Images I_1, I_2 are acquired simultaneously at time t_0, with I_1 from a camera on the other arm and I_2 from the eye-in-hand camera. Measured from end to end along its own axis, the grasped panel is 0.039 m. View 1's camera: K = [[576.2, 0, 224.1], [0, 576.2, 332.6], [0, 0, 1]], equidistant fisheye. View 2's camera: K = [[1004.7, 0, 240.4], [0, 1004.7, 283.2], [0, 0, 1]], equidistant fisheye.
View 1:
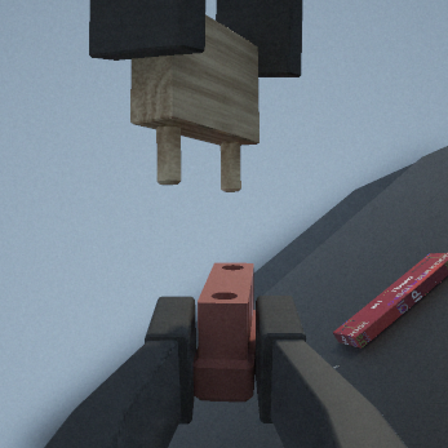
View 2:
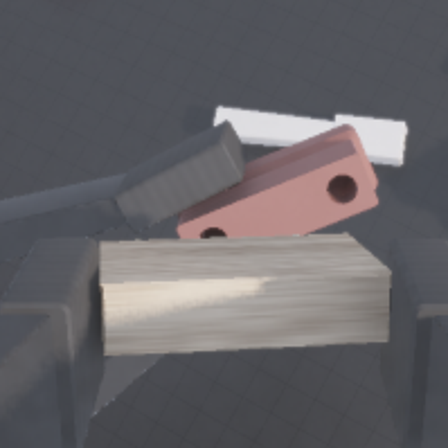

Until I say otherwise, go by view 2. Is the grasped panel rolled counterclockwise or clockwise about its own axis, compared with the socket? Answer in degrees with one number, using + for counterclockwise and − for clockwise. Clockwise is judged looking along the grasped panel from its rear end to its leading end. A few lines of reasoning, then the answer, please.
Across its leading end, its midline runs from x=123, y=254 to x=308, y=247
Matched to the socket, that would run from x=132, y=289 to x=300, y=211
So it's rolled about 23° clockwise
Final answer: -23
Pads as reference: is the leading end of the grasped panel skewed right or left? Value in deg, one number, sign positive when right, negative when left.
-8
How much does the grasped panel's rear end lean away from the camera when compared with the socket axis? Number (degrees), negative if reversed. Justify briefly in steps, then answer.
Leading end at x=216, y=250
30 mm back along its center line: x=241, y=297
If it were straight, that would be at x=208, y=316
The difference has a component of 18.5 px towards the camera
At about 6.49 px/mm, that's 18.5 / 6.49 = 2.9 mm
Its rear end leans asin(2.9 / 30) = 6° that way, so its leading end points away from the camera
Final answer: -6
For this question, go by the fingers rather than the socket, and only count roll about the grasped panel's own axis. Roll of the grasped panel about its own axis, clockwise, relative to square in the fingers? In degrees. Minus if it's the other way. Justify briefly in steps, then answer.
Across its leading end, its midline runs from x=123, y=254 to x=308, y=247
Square in the fingers, that would run from x=123, y=253 to x=308, y=247
So it's rolled about 0°
Final answer: 0
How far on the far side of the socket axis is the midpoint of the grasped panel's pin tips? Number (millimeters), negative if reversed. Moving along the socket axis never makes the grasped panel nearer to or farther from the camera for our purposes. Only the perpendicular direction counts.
-0.6
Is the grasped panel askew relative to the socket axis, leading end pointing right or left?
Left
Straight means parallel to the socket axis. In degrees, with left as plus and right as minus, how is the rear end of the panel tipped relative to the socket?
-9°
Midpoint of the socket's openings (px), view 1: x=229, y=280
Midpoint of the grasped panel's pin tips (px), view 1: x=202, y=188
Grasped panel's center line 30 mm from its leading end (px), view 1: x=201, y=60
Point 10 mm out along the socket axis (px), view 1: x=228, y=241
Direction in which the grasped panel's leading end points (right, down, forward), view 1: [0.01, 0.99, 0.17]
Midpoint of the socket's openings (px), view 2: x=277, y=215
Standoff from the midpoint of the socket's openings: 24.1 mm
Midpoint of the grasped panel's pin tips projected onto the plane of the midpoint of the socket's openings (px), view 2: x=221, y=211
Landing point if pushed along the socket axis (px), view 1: x=204, y=290
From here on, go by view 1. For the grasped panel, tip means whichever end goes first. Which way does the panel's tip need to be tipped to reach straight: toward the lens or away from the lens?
Away from the lens, by 10°.
